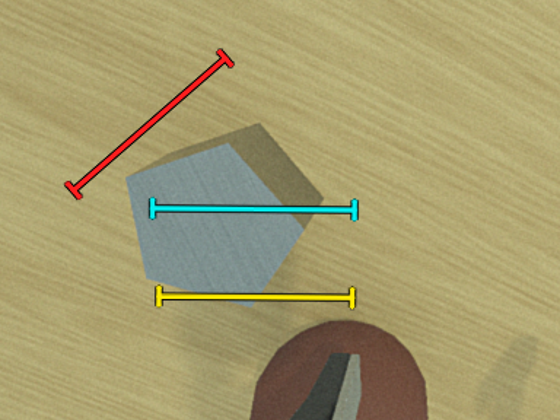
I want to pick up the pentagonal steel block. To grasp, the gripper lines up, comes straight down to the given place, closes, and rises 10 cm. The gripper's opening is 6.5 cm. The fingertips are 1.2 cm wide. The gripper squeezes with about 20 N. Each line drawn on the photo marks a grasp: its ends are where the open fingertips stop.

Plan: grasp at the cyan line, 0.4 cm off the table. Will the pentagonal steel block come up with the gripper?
Yes.
